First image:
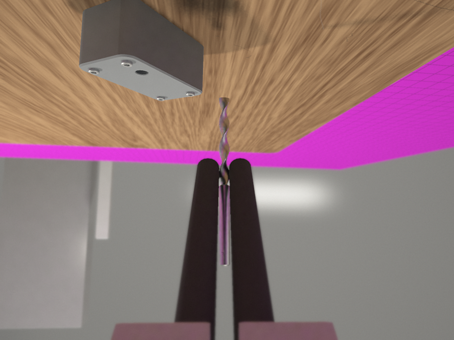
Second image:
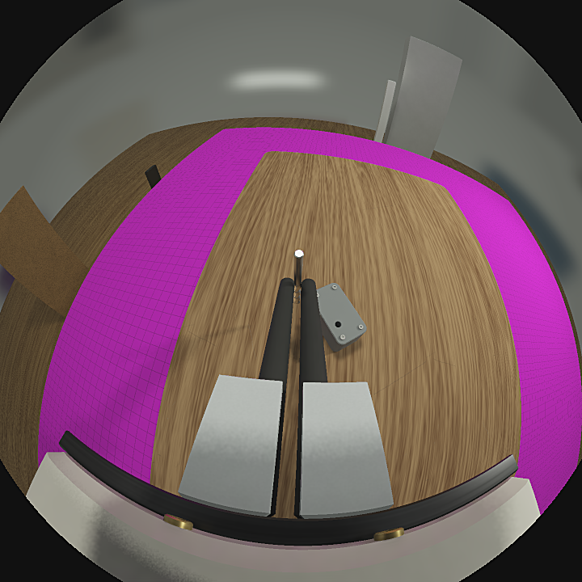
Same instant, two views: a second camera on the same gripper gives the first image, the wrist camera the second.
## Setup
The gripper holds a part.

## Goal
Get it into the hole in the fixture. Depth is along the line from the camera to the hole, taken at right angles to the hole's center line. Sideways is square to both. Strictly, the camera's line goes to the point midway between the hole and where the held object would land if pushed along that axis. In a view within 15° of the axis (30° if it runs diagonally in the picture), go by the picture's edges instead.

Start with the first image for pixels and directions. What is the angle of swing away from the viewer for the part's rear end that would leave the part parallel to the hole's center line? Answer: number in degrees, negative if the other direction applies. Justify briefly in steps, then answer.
If it were straight, the part would be seen about 73° from end-on
It's seen about 65° from end-on
Its rear end leans 73 - 65 = 8° toward the viewer, so its leading end points away from the viewer
Final answer: 8
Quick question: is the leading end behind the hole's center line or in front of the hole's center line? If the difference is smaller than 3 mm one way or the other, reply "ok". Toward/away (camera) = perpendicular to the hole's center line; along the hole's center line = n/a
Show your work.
The first image: leading end at (224, 98), hole at (142, 72)
The second image: leading end at (296, 302), hole at (338, 324)
Let g be the gap along the axis, d the offset away from the first image's camera, and s the offset to the right in the first image
s ≈ 35.1 mm
In the first image it looks 7.1 mm out along the axis: 0.94 g + 0.33 d - 0.04 s = 7.1
In the second image it looks -2.4 mm out along the axis: 0.43 g + 0.82 d - 0.37 s = -2.4
Solving: g = 5.5 mm, d = 10.0 mm
Final answer: Behind
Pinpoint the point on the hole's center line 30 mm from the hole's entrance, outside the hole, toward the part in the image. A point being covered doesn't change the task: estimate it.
(138, 145)
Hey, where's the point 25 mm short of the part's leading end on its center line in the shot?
(224, 151)
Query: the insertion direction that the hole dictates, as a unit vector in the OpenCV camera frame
[0.03, -0.99, 0.10]
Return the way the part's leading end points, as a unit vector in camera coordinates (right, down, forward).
[0.00, -0.97, 0.25]
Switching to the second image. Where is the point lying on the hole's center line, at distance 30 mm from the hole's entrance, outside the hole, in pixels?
(348, 307)
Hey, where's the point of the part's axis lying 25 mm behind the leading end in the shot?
(297, 290)
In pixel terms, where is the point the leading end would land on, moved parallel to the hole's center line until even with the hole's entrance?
(296, 305)
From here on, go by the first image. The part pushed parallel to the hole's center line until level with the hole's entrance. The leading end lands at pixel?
(224, 86)
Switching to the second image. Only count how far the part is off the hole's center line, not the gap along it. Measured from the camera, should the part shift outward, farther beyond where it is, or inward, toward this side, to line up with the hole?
Inward
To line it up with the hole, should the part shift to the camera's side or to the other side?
the camera's side
